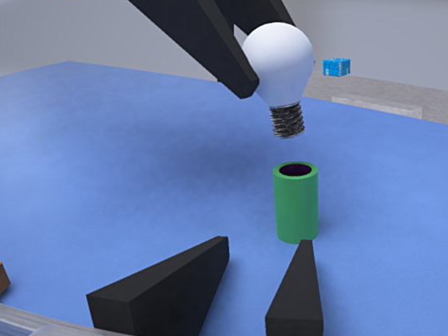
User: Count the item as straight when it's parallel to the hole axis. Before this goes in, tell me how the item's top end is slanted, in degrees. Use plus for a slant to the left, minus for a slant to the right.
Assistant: +8°
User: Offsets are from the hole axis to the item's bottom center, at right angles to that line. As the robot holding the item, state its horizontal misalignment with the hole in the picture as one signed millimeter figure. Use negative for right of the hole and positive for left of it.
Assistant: +2 mm
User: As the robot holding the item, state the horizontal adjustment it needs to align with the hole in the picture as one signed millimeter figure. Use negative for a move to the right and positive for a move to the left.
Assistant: -2 mm
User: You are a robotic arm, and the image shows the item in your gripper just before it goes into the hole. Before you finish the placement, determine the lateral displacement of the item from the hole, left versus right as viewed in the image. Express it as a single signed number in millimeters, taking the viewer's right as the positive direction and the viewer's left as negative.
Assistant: -2 mm
